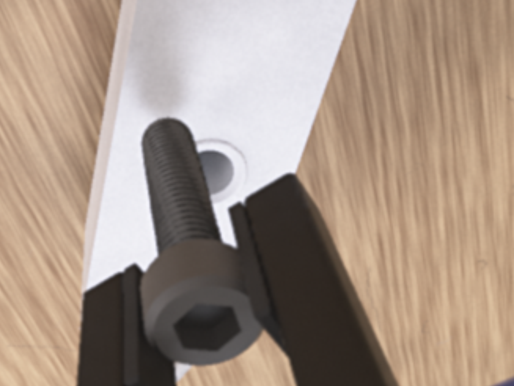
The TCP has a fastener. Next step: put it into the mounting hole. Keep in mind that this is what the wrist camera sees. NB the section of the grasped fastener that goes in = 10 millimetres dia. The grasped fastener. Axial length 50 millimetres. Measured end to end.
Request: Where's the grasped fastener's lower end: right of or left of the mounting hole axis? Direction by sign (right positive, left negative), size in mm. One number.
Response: -6.7
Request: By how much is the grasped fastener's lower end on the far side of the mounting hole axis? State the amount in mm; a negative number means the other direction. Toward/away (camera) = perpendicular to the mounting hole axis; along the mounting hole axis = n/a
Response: -14.5
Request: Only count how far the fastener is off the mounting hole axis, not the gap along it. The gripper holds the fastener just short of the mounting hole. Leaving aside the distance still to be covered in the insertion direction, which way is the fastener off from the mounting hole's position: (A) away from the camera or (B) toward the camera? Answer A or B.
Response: B
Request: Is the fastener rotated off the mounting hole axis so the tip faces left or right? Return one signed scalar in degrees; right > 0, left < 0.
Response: -1.7
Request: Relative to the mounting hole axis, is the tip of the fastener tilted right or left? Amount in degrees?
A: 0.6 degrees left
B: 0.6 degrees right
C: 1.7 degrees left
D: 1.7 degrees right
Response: C
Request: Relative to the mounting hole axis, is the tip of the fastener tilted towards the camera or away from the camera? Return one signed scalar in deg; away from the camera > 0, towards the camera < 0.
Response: -1.2
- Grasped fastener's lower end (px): (167,140)
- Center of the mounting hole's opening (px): (209,176)
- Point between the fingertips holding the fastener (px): (196,254)
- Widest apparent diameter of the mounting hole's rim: 53 px
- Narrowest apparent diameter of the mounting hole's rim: 45 px
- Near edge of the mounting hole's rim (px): (205,153)
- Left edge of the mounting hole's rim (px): (183,181)
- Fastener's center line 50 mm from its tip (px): (207,326)
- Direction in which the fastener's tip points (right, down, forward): [-0.07, -0.58, 0.81]
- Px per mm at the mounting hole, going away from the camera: 4.2
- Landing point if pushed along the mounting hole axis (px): (164,120)
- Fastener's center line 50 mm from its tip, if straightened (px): (193,322)
